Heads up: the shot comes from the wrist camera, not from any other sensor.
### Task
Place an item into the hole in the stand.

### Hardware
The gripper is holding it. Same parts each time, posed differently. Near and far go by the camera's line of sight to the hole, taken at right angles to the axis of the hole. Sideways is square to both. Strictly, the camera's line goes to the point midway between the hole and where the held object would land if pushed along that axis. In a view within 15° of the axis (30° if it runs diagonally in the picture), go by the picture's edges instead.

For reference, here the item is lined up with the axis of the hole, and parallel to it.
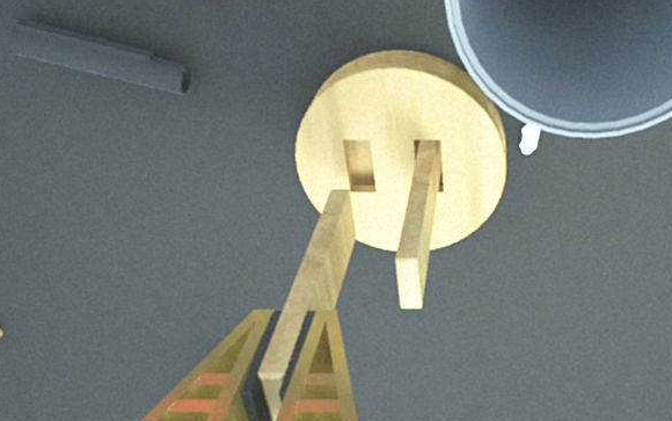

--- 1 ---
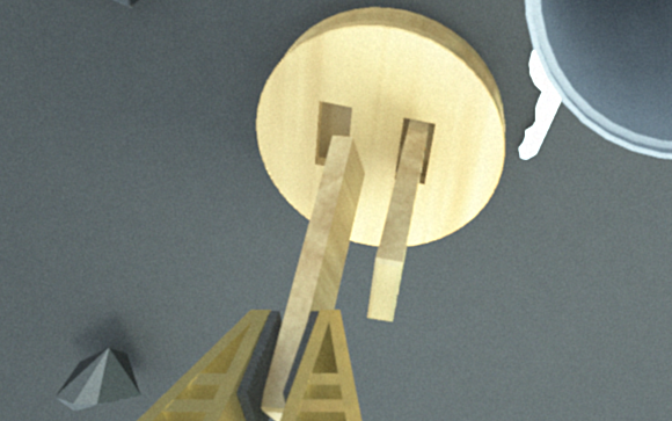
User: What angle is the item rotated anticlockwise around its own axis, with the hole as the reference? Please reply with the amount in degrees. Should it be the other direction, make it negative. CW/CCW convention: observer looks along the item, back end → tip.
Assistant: 12
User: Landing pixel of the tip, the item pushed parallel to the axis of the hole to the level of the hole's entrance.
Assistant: [354, 142]
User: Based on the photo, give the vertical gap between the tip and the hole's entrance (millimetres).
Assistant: 6.8 mm

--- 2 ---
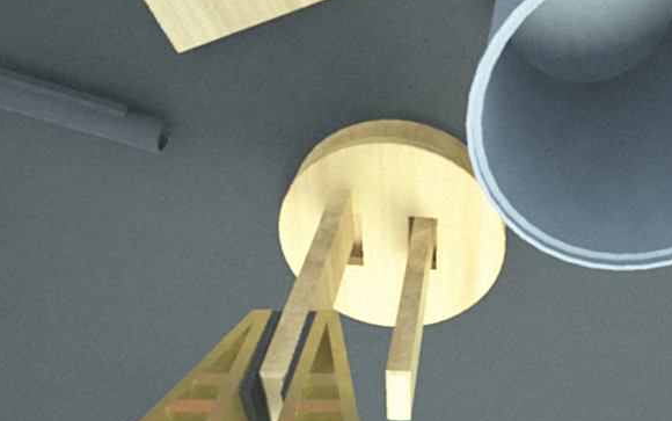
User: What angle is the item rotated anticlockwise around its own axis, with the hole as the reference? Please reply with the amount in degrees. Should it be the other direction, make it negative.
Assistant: 2
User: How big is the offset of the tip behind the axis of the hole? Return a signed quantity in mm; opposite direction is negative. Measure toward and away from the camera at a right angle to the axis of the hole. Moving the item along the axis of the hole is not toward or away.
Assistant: -10.5
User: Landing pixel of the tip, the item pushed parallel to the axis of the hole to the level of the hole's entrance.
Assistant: [344, 211]
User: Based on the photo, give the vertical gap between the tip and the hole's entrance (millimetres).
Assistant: 0.8 mm

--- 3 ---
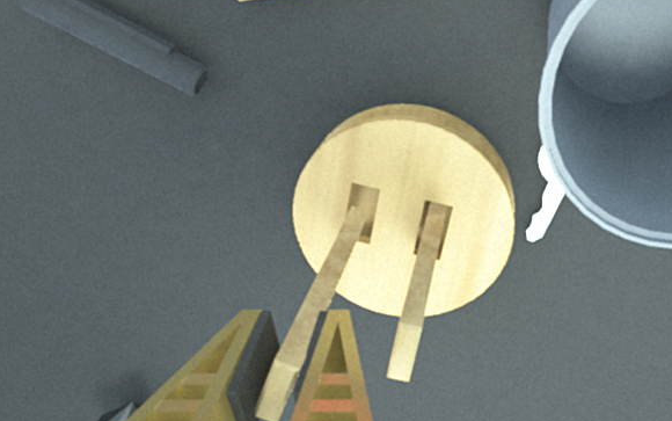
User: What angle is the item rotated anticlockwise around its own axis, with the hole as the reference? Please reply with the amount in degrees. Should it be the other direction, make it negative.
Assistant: -11
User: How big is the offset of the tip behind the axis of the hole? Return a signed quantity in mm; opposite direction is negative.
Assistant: 2.3
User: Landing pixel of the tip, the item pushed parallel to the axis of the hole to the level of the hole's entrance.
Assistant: [357, 219]
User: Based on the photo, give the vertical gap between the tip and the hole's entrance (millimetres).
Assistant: 7.9 mm

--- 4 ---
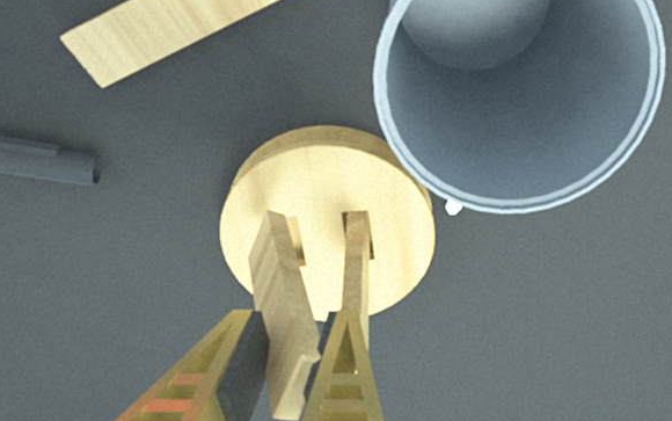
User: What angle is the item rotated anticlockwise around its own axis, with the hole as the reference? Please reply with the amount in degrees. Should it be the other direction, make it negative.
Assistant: -30
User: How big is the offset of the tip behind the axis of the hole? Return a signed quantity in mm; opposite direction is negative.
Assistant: -13.4
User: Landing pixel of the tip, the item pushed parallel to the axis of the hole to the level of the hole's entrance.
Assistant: [273, 206]
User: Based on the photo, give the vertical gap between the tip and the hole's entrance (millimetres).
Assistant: 17.9 mm
